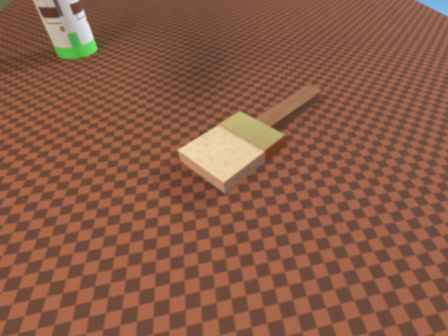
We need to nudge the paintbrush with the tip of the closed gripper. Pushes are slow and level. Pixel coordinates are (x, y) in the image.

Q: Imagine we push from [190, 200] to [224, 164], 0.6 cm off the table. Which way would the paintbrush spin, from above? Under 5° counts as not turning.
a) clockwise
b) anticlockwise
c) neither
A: c
